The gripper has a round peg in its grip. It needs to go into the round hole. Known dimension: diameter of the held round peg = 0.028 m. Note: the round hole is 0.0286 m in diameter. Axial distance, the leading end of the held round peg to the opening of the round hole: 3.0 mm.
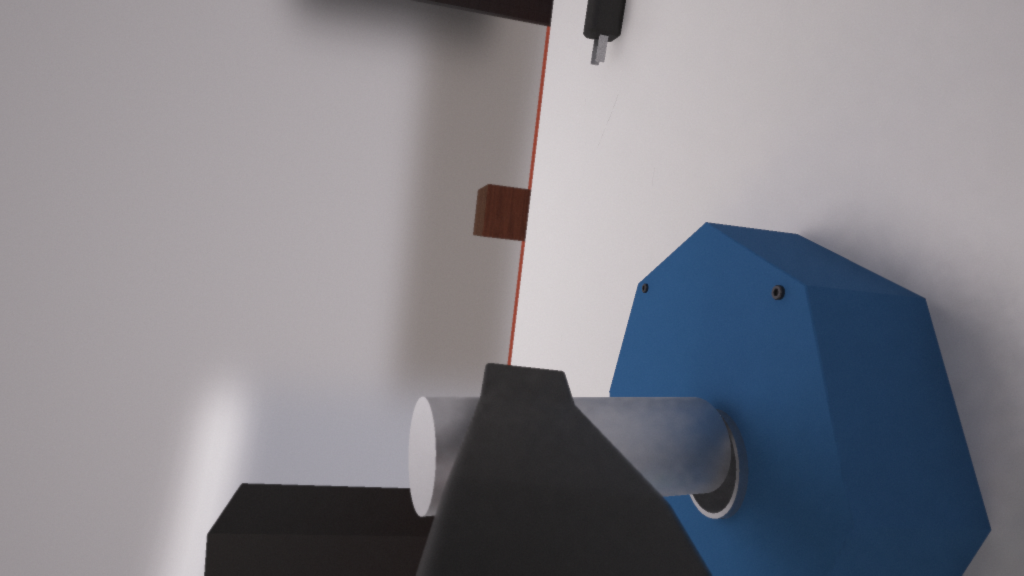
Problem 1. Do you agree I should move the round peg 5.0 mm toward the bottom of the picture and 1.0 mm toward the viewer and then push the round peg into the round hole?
Not yet. Swing the round peg's rear end 4° toward the top of the picture and 11° away from the viewer, pivoting on its tip. Then make that move, and push it straight in.
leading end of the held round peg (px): (696, 444)
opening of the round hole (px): (708, 461)
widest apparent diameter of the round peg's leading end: 97 px
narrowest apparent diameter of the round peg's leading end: 62 px
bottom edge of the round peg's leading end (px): (701, 492)
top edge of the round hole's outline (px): (705, 413)
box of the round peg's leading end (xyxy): [666, 397, 730, 493]
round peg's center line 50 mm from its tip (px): (548, 449)
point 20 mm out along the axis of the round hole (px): (645, 459)
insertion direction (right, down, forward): [0.98, 0.10, 0.18]
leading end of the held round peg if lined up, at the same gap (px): (699, 461)
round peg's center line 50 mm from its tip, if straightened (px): (536, 436)
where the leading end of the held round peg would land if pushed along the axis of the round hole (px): (705, 444)
